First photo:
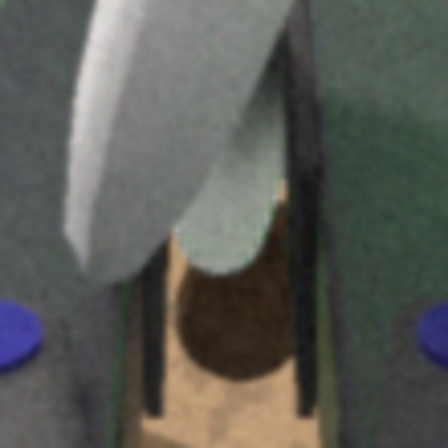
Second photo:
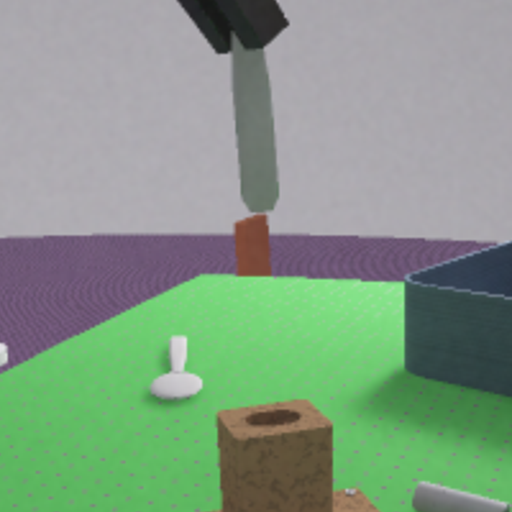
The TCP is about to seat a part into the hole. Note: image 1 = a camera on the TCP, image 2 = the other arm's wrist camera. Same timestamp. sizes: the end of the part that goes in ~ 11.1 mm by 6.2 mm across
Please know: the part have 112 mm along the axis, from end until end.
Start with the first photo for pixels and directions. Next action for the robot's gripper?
It's lined up and straight, so push it straight in.
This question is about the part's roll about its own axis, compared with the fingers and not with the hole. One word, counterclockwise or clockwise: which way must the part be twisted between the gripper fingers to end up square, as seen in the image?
counterclockwise
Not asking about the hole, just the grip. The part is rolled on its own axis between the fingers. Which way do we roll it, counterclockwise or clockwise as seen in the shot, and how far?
Counterclockwise, 21°
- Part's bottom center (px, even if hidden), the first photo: (231, 199)
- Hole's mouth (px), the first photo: (249, 288)
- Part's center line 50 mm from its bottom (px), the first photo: (230, 93)
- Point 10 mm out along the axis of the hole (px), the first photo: (250, 279)
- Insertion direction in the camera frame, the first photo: [0.01, 0.28, 0.96]
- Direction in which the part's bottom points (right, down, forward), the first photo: [0.01, 0.28, 0.96]
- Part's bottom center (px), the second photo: (261, 211)
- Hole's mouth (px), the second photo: (273, 418)
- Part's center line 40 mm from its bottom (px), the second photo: (250, 73)
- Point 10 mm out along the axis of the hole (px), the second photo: (271, 387)
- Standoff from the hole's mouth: 63 mm
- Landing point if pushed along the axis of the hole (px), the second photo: (272, 415)
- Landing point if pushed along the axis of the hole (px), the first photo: (231, 276)
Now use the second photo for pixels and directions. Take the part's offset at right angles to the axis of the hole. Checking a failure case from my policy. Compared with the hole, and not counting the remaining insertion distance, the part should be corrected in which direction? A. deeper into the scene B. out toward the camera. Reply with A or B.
B
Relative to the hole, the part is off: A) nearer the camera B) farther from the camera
B
